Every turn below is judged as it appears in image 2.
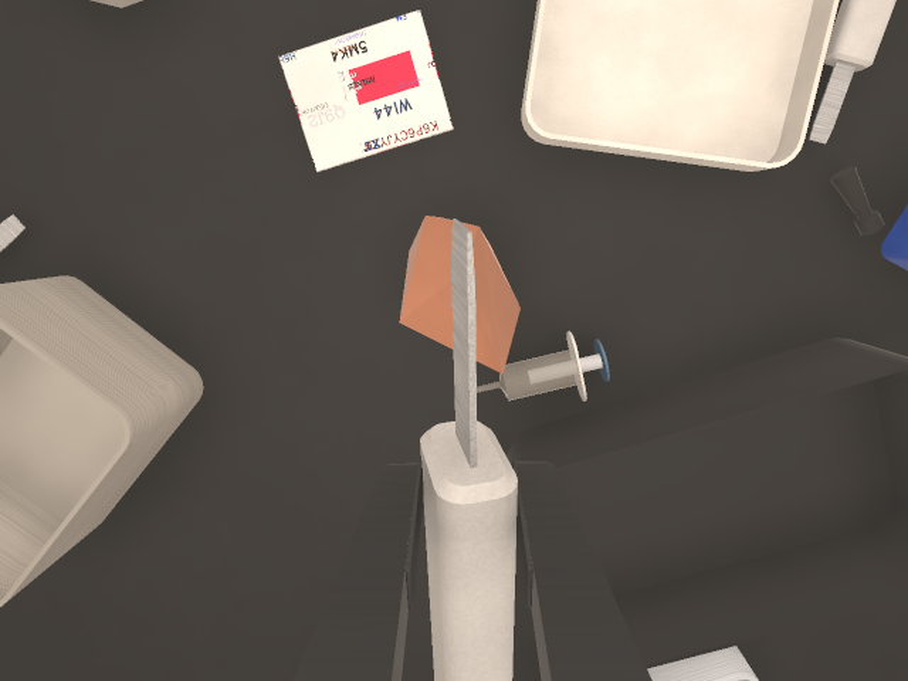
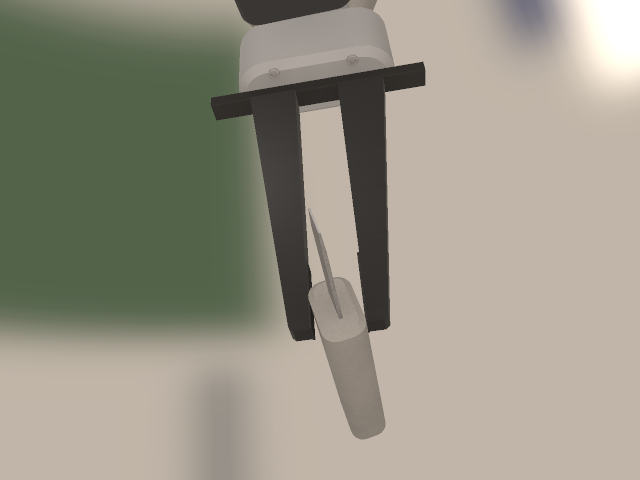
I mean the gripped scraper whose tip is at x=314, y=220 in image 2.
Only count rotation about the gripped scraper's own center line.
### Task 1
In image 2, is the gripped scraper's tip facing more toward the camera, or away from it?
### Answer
Toward
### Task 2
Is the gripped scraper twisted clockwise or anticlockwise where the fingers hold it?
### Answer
Anticlockwise
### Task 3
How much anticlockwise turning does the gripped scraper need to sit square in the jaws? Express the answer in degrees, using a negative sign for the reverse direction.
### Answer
-14
